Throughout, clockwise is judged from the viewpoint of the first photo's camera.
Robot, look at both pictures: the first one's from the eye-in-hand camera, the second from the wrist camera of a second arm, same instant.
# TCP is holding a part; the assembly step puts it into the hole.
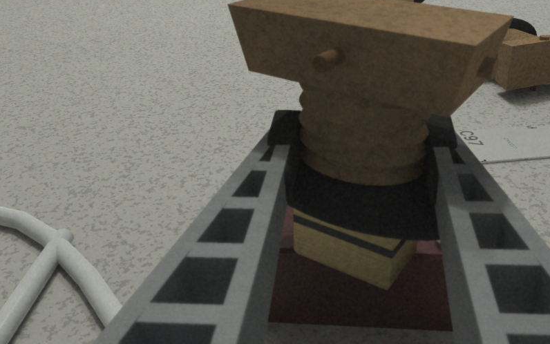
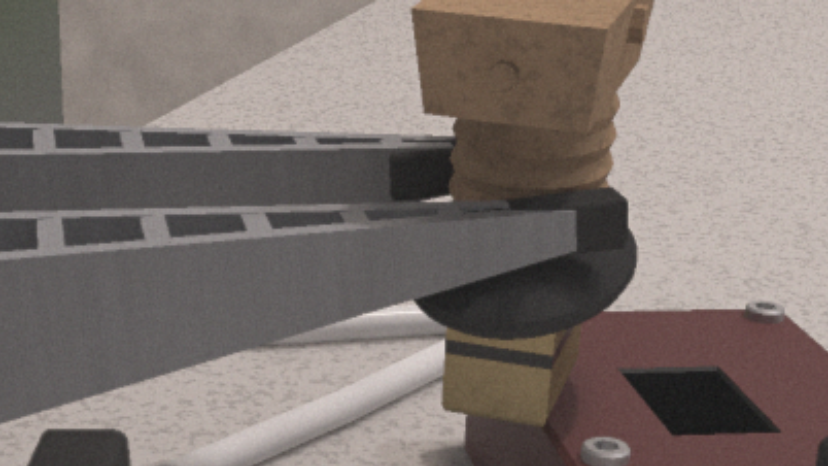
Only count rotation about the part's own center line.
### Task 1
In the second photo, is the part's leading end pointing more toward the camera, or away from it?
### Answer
Away
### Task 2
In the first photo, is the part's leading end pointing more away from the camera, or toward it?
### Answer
Away
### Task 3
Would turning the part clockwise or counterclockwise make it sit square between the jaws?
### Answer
Counterclockwise
